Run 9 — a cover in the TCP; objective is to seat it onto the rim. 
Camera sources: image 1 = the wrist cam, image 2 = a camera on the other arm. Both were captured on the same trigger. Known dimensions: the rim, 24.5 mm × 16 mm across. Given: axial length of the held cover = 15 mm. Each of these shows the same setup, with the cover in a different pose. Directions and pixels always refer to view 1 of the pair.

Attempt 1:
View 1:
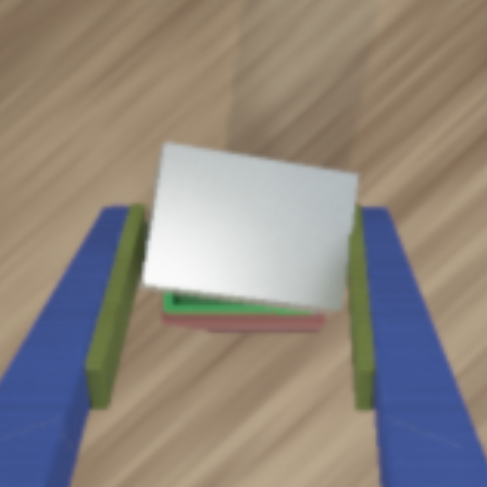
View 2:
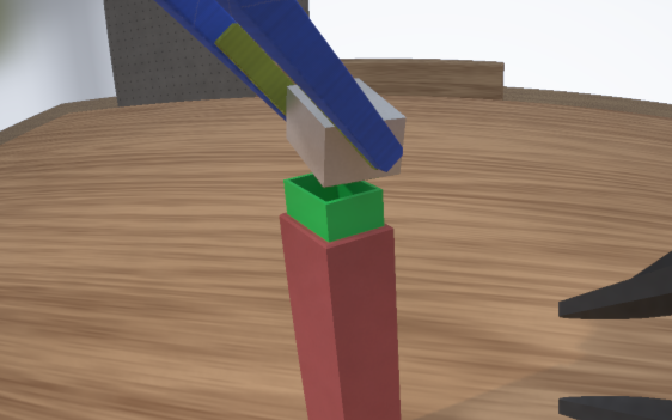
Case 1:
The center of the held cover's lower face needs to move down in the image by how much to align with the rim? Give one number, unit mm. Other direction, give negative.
+3.2
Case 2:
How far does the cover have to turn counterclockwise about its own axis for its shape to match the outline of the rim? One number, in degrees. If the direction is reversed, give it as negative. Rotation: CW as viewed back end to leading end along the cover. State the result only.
+7
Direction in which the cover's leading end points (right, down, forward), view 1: [-0.20, 0.10, 0.97]
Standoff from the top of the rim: 7.0 mm

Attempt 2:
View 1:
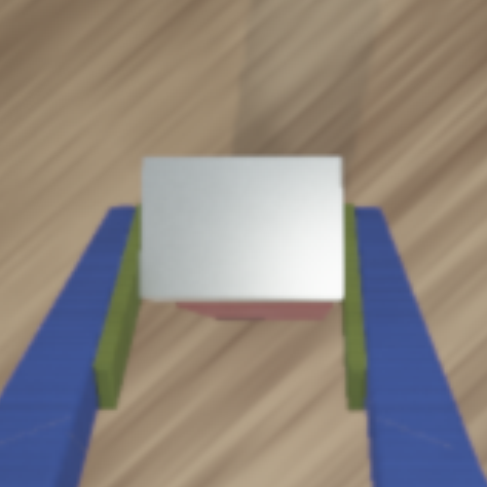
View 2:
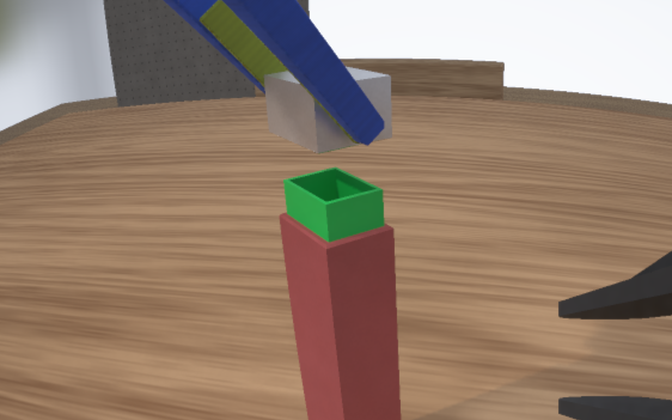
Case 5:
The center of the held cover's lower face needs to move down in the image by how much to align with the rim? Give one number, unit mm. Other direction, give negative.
0.0
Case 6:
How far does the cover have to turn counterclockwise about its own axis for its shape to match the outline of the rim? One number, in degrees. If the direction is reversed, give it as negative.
0
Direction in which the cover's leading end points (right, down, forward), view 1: [0.00, 0.11, 0.99]
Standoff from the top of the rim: 13.2 mm

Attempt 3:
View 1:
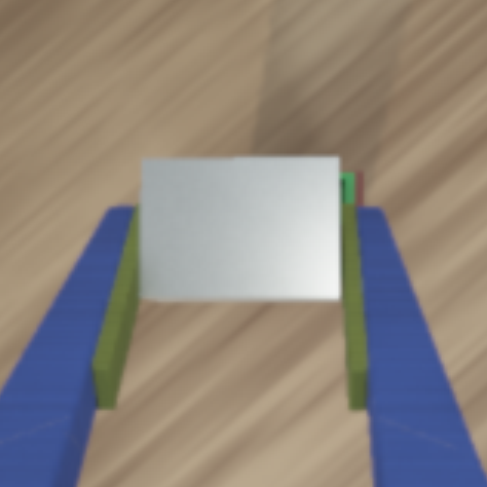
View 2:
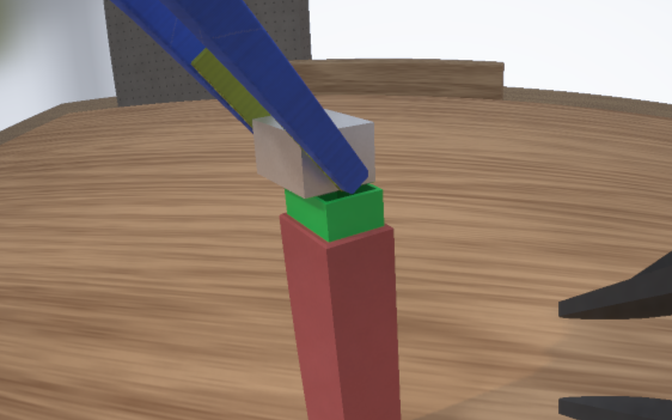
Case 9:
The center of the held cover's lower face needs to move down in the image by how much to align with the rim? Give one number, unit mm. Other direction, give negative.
-2.7
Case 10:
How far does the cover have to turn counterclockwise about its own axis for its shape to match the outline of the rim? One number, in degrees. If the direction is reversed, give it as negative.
-1
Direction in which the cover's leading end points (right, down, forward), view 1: [0.03, 0.10, 0.99]
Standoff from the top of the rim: 1.4 mm
